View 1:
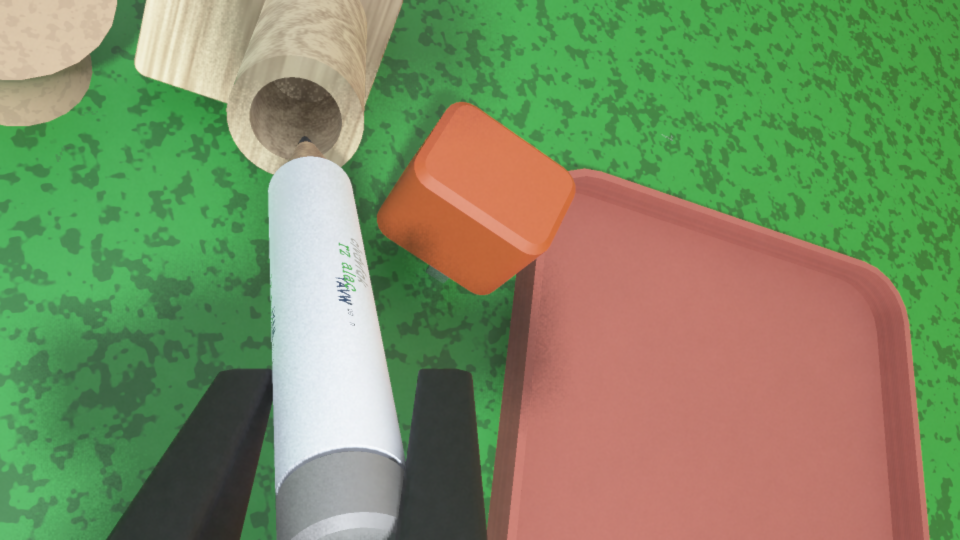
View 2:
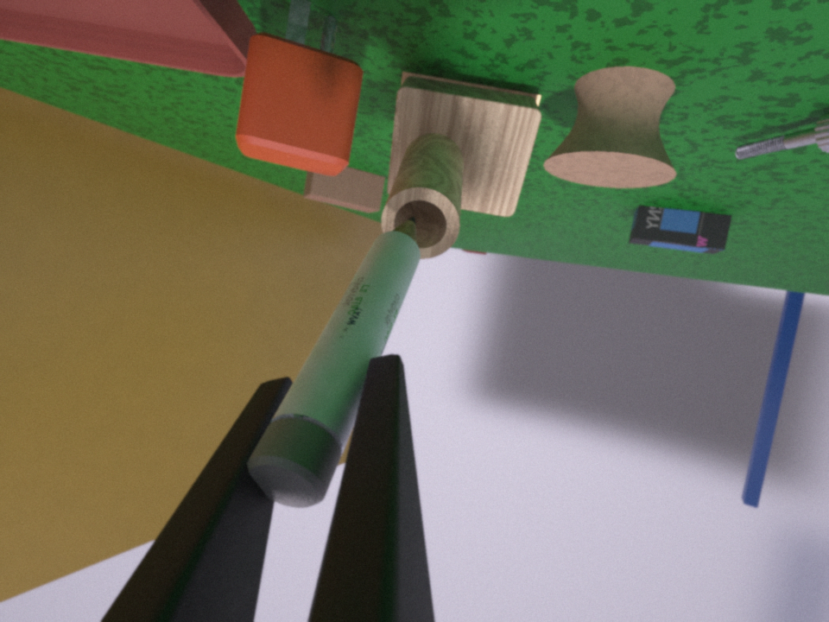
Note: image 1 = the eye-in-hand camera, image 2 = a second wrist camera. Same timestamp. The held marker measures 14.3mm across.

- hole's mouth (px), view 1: (296, 120)
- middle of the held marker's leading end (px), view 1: (304, 139)
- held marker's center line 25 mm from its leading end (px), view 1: (311, 202)
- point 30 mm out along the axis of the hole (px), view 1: (280, 197)
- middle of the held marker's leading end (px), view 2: (413, 218)
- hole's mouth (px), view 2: (420, 225)
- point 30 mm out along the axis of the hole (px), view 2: (409, 273)
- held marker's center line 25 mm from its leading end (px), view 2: (393, 258)
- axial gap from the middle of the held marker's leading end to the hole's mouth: 1.5 mm
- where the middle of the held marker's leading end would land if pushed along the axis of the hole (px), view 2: (413, 216)
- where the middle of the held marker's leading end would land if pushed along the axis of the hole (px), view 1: (305, 136)
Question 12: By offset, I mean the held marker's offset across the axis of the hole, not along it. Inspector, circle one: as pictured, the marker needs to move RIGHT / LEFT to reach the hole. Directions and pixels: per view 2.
Right
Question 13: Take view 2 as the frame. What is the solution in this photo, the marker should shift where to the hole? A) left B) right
B
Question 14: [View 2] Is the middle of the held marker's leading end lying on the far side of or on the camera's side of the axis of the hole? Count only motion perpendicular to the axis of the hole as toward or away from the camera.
camera's side
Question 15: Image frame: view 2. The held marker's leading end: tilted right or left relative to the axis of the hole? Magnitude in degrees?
6° right
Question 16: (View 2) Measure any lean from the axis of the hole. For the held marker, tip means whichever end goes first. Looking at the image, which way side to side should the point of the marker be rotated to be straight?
Left
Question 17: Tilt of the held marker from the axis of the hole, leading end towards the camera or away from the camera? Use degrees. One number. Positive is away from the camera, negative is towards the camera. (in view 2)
-3
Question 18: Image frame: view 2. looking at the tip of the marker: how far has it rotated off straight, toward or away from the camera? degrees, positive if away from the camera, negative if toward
-3°
